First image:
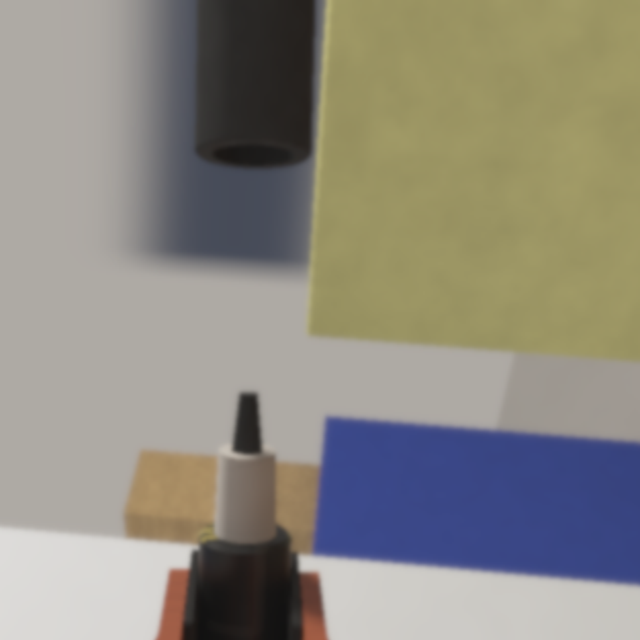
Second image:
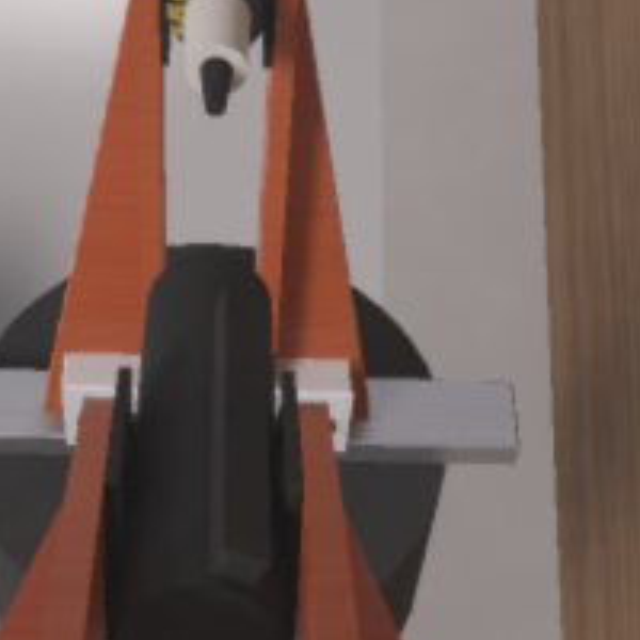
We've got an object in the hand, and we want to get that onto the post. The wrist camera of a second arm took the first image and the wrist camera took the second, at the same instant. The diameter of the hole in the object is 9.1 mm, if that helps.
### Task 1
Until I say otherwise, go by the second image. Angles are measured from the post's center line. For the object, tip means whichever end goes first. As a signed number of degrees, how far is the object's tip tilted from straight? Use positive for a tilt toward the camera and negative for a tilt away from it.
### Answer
-14.6°
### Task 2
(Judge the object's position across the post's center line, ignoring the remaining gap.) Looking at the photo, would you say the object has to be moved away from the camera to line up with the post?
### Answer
No
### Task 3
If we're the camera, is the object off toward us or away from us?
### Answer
away from us
